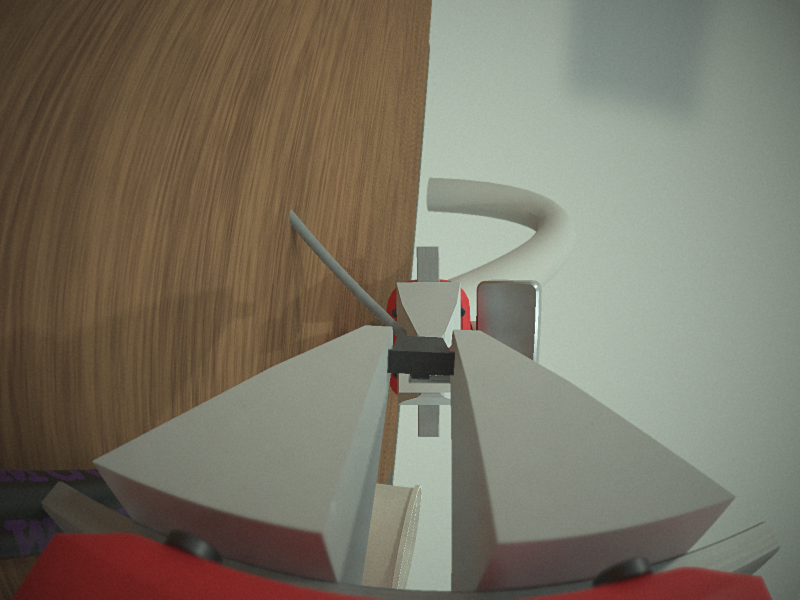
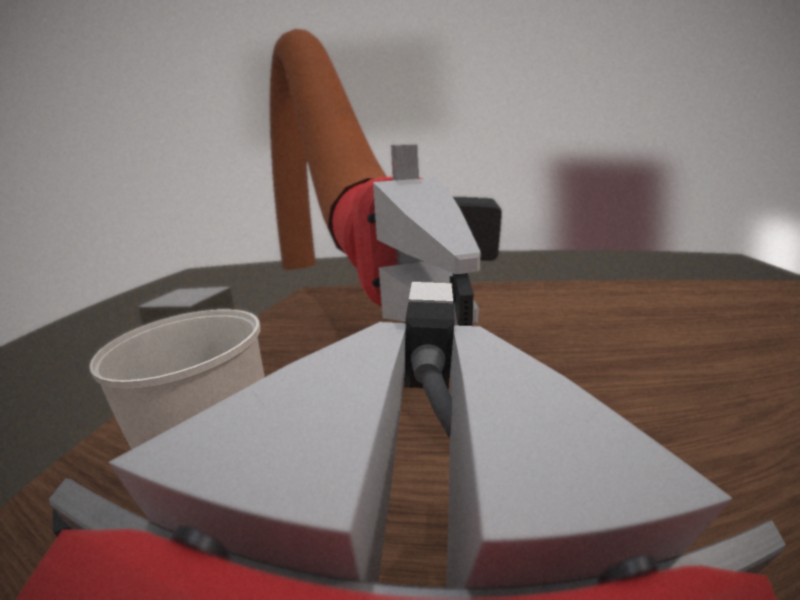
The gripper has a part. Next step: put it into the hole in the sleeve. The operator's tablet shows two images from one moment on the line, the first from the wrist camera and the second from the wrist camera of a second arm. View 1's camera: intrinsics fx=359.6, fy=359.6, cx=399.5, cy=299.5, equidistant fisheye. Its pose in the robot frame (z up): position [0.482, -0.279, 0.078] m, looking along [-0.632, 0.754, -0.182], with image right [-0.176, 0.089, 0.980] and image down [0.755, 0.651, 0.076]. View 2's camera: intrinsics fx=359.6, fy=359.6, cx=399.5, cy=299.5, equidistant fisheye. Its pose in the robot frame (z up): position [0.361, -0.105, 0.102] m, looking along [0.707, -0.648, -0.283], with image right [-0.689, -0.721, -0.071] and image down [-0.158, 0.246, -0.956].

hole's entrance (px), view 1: (429, 375)
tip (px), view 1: (419, 344)
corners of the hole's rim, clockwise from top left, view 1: (408, 368), (451, 367), (451, 383), (408, 383)
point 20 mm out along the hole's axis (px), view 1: (430, 391)
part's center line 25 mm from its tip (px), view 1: (420, 360)
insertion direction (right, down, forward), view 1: [0.07, 0.00, 1.00]
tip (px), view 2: (466, 313)
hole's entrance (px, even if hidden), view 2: (430, 314)
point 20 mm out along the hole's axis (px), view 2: (431, 288)
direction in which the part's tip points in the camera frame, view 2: [-0.07, 0.42, -0.91]
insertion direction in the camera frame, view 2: [-0.10, 0.40, -0.91]
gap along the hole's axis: 8 mm
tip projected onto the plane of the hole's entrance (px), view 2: (467, 324)
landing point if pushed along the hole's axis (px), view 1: (420, 341)

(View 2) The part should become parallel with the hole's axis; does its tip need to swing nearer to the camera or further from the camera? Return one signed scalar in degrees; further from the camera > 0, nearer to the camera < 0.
-1

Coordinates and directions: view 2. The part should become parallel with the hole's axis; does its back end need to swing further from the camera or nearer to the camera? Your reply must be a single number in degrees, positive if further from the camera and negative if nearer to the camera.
+1

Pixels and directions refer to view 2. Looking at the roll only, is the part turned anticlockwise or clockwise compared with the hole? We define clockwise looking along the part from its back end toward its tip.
clockwise

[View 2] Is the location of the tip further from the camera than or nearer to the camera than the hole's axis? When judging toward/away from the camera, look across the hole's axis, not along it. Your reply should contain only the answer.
further

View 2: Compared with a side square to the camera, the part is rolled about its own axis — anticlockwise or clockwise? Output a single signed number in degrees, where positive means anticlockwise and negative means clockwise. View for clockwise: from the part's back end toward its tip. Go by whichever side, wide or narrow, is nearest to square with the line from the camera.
+12
